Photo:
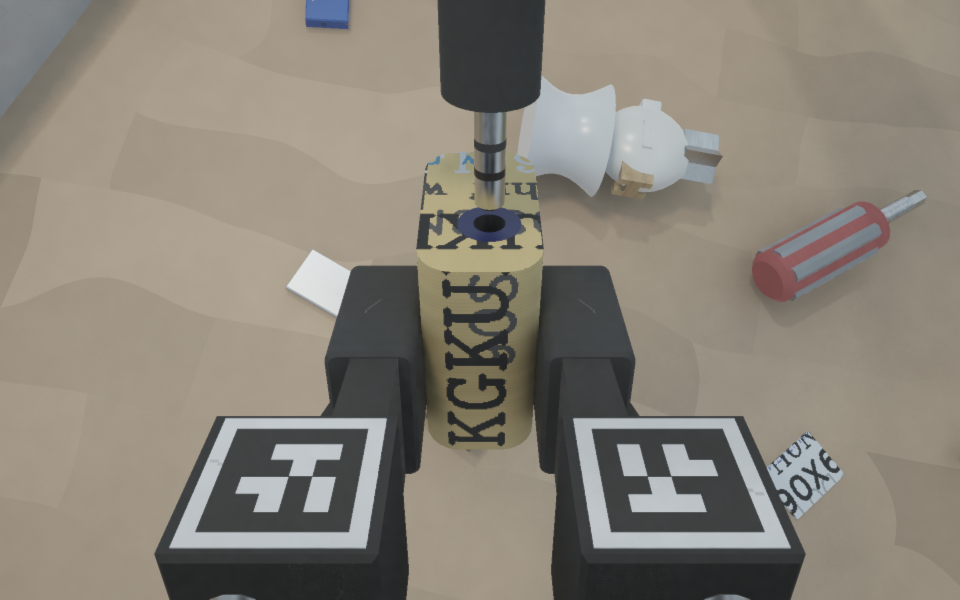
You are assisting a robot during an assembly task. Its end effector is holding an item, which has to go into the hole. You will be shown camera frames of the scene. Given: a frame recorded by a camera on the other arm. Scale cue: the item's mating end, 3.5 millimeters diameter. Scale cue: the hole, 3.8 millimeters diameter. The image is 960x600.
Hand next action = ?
It's lined up and straight, so slide it straight in.
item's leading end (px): [489, 205]
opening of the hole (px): [489, 223]
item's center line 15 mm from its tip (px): [490, 81]
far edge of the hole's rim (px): [489, 214]
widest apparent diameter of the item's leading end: 21 px
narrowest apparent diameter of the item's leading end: 11 px
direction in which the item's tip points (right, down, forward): [0.00, 0.77, 0.63]
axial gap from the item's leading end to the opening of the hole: 2.5 mm
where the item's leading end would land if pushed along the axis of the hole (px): [489, 223]
